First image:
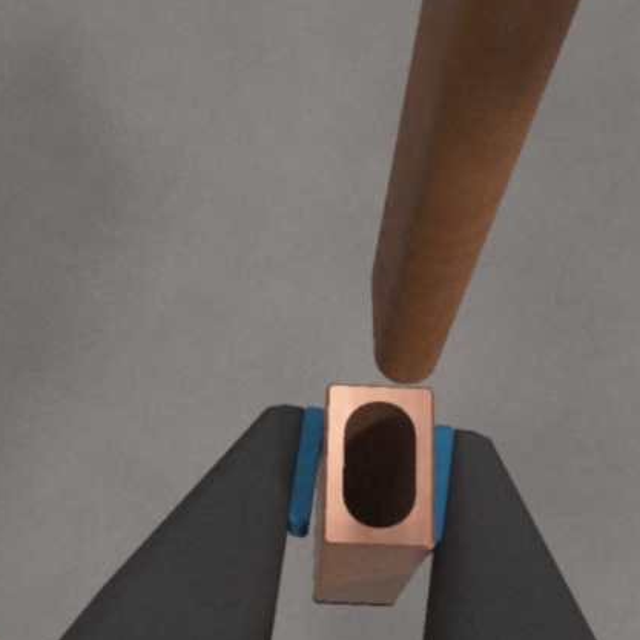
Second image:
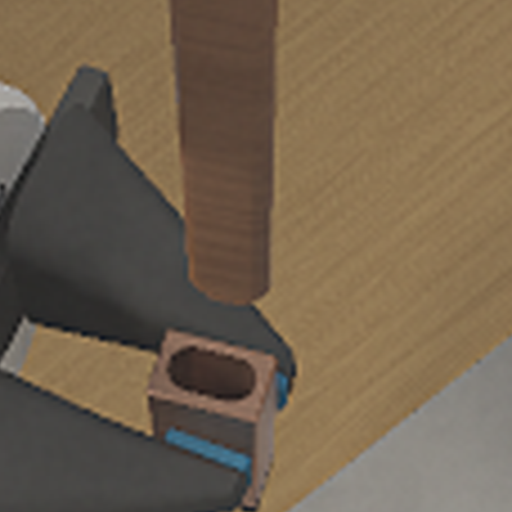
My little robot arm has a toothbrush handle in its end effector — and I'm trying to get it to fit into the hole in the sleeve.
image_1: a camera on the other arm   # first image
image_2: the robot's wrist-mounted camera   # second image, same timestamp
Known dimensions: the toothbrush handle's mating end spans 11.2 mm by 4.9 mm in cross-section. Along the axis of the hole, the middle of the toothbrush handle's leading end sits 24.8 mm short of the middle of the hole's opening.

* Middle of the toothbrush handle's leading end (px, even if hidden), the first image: [397, 338]
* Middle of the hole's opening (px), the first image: [379, 463]
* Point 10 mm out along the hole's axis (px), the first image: [389, 432]
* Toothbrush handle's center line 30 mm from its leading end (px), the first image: [465, 94]
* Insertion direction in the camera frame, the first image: [-0.01, 0.30, 0.95]
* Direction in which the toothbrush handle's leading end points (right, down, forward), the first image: [-0.02, 0.29, 0.96]
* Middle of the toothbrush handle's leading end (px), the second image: [230, 294]
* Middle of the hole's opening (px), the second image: [212, 374]
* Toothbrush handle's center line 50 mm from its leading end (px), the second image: [224, 64]
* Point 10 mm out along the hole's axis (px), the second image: [210, 343]
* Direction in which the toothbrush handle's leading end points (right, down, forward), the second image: [0.00, 0.38, 0.92]
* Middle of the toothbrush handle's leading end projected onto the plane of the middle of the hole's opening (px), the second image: [231, 374]
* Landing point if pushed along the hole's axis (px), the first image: [372, 437]
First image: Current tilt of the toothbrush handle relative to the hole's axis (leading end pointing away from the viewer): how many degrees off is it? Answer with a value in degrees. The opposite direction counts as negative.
0
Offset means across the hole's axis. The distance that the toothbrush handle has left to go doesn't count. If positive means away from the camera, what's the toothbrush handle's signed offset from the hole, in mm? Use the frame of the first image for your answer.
+2.6 mm
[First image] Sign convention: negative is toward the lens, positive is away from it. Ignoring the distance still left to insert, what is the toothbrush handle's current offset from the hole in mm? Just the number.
2.6
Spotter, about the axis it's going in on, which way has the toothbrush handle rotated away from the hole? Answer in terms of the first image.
Counterclockwise
